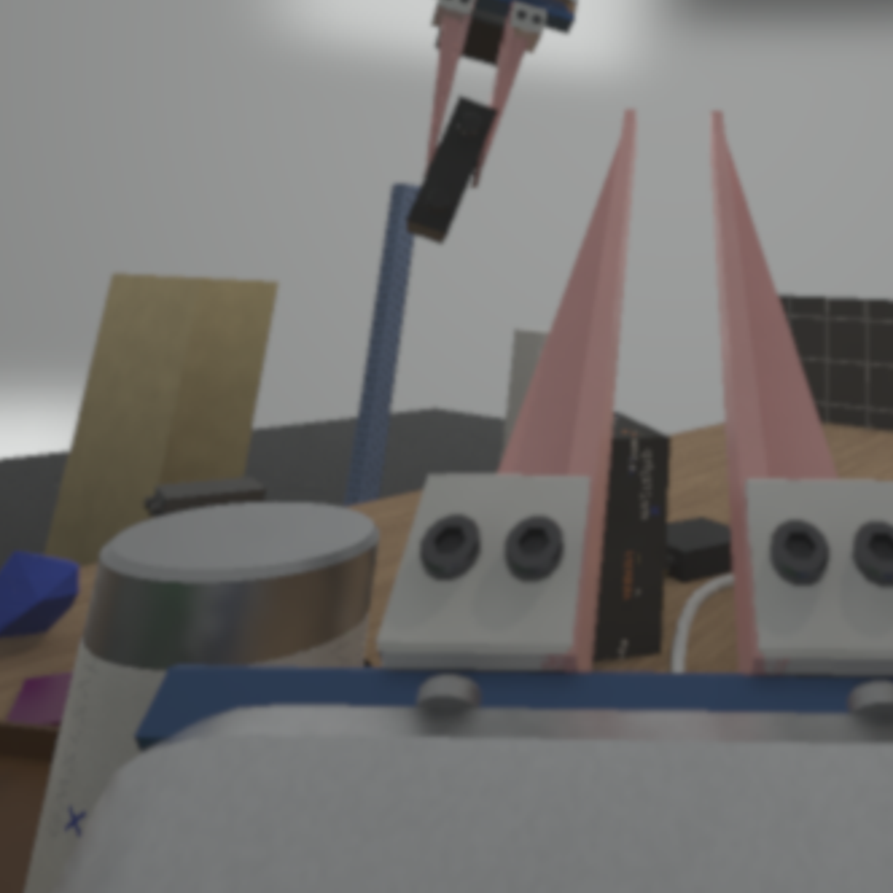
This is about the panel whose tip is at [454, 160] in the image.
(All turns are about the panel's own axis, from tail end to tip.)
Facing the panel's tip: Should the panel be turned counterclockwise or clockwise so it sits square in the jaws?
counterclockwise
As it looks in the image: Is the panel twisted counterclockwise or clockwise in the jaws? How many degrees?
8 degrees clockwise
